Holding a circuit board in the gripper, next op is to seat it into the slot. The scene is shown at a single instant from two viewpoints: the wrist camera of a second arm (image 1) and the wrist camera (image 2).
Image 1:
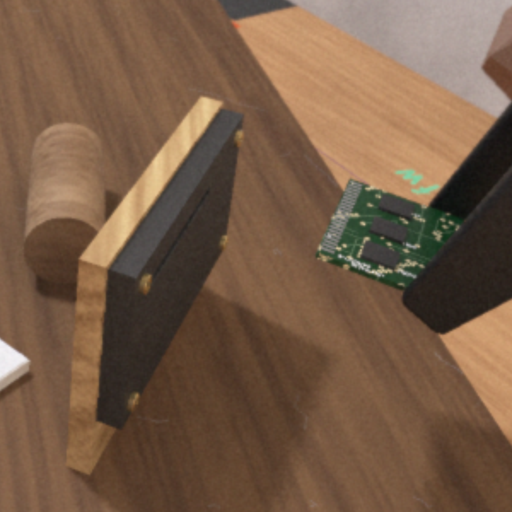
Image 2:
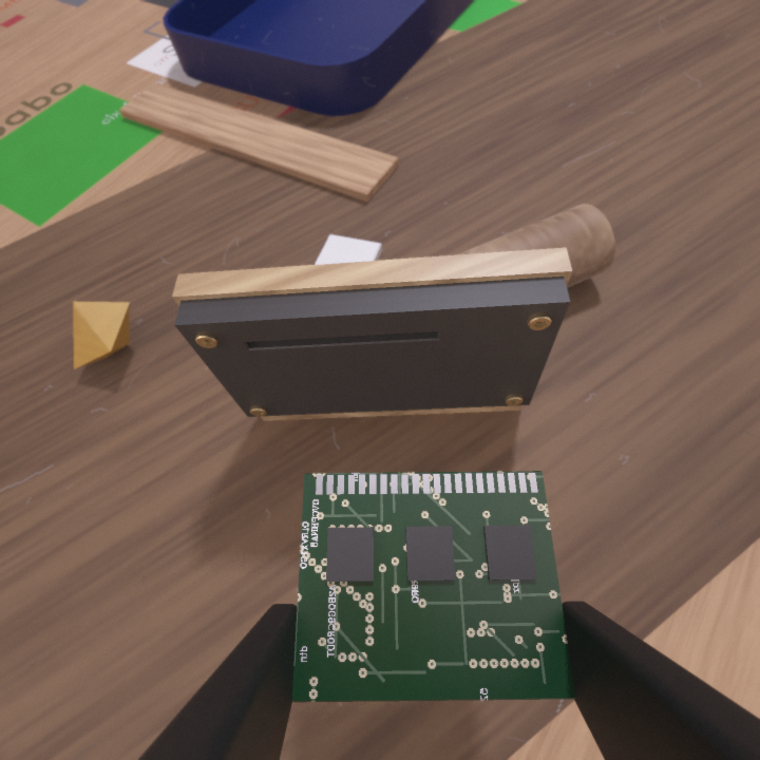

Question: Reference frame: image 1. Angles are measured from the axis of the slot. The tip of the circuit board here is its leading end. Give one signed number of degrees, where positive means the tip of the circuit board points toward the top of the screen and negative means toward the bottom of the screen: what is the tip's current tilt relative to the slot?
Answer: 4.9
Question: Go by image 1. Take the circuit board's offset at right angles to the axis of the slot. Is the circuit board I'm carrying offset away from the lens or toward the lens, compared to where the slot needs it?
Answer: It's offset away from the lens.
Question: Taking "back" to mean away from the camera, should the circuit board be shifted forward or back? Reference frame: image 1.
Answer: forward
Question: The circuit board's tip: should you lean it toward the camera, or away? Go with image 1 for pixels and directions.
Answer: away
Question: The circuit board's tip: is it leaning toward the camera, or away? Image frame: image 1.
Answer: toward
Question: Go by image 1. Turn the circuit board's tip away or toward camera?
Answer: away
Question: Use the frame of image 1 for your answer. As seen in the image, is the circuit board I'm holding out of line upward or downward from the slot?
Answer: upward
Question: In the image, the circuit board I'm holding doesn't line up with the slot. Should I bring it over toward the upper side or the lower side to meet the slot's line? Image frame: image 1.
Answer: lower
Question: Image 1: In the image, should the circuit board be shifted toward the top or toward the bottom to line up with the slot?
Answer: Toward the bottom
